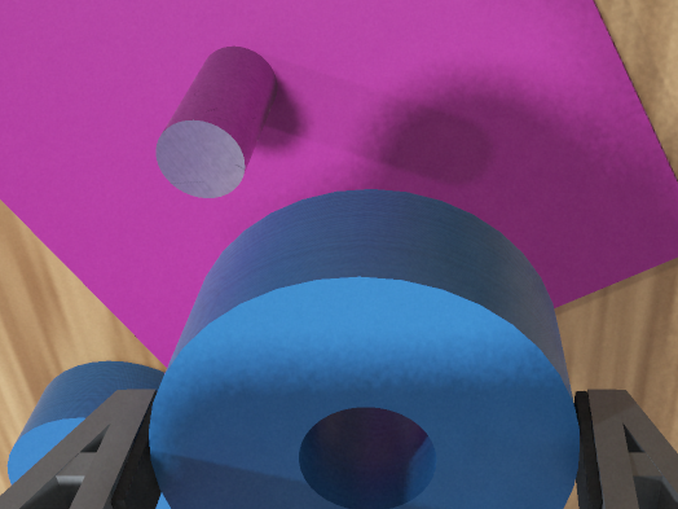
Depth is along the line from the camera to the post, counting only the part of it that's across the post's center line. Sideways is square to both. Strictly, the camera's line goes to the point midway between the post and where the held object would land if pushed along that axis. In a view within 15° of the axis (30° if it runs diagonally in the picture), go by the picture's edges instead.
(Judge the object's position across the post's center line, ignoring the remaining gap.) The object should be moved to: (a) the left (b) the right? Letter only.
a
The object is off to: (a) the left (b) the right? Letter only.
b
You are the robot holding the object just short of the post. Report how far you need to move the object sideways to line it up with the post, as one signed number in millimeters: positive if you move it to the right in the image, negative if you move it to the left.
-32 mm
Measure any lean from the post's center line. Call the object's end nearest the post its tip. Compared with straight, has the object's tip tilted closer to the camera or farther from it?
Farther from the camera.
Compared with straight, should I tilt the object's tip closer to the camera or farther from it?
Closer to the camera.
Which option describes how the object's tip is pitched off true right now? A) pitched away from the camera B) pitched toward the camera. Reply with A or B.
A
